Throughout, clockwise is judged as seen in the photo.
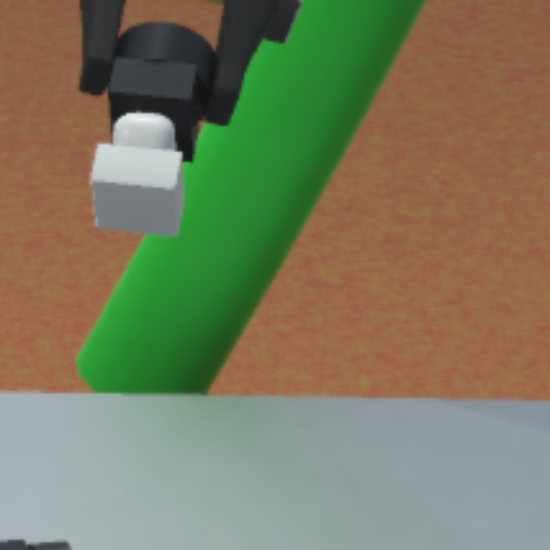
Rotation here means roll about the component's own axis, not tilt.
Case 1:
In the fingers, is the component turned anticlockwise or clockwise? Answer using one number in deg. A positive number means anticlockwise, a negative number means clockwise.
14
